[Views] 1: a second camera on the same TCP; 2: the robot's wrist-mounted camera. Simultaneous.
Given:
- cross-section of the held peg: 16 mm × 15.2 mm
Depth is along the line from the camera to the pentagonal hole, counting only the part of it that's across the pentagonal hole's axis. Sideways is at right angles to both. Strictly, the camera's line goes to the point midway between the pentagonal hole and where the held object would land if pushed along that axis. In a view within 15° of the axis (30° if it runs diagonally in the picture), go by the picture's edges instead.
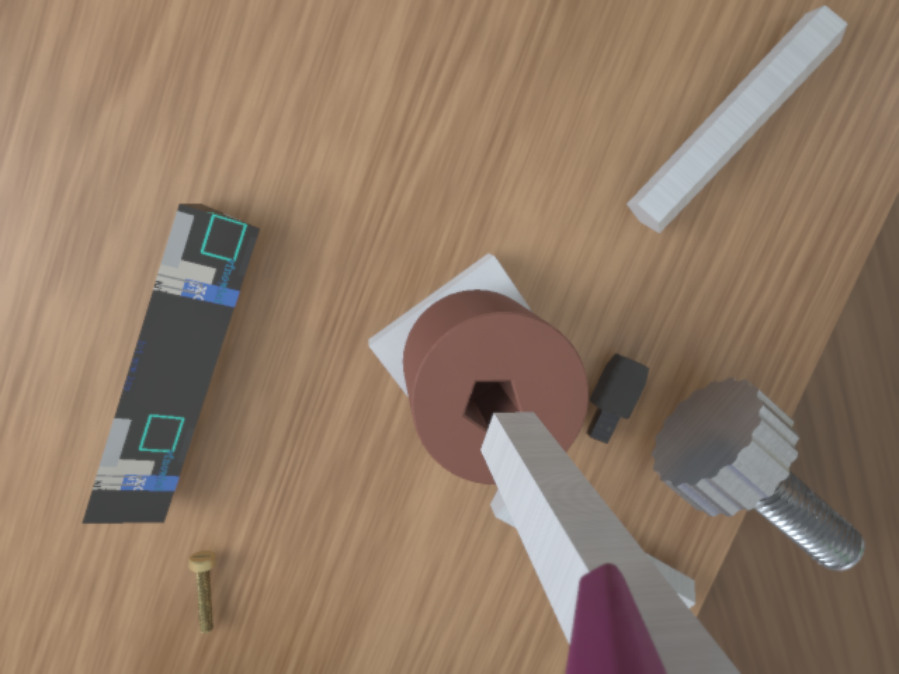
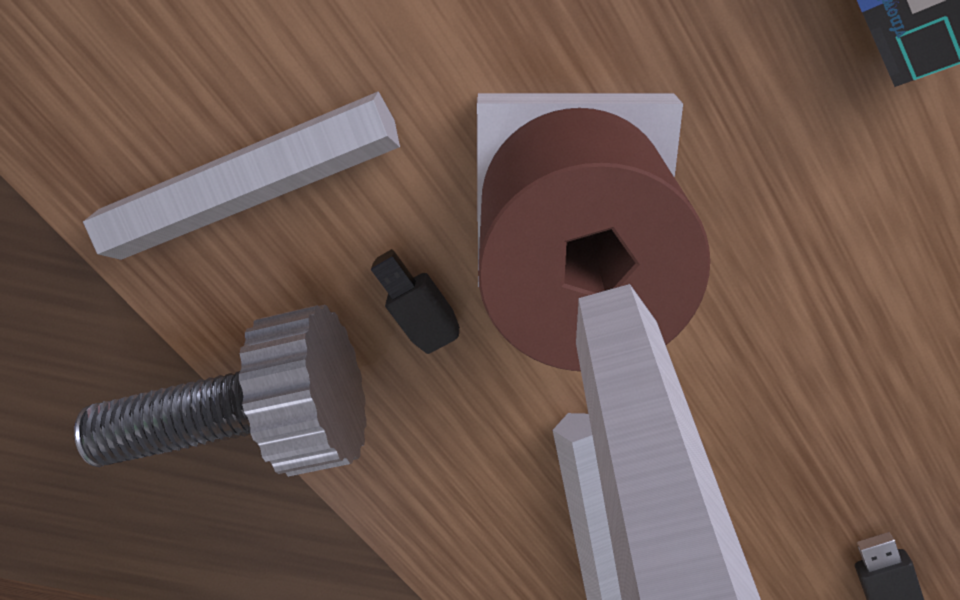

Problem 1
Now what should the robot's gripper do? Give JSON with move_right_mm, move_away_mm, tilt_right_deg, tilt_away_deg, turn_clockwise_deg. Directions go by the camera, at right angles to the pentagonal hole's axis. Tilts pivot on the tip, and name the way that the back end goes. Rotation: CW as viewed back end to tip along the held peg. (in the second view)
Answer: {"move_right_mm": 0.0, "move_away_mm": 0.2, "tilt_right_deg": 0, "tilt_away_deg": 0, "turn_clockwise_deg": 0}
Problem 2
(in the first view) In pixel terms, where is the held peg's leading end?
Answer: (512, 438)
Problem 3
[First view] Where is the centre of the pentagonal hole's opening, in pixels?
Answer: (493, 405)
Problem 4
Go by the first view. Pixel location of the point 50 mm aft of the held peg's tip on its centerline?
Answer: (577, 544)
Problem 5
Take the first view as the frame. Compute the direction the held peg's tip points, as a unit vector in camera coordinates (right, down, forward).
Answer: [-0.13, -0.20, 0.97]
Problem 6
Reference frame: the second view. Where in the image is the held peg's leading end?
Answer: (612, 321)
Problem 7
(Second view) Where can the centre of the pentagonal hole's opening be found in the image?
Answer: (597, 264)
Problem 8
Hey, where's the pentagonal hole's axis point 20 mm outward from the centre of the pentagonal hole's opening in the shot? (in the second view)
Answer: (608, 306)
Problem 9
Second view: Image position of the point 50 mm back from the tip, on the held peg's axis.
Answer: (661, 500)
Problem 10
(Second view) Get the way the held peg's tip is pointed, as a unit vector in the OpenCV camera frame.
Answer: [0.02, -0.46, 0.89]
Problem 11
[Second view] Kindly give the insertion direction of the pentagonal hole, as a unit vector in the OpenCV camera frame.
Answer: [0.02, -0.46, 0.89]
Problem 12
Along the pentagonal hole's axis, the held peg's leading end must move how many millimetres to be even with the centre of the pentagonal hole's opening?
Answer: 26 mm
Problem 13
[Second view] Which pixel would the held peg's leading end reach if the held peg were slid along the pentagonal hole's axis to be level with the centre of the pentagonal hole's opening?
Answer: (596, 263)
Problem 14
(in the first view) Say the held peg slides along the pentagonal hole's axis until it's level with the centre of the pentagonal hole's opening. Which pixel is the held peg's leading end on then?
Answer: (492, 405)
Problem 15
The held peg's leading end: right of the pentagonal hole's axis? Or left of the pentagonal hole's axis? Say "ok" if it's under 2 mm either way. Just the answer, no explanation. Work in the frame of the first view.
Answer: ok
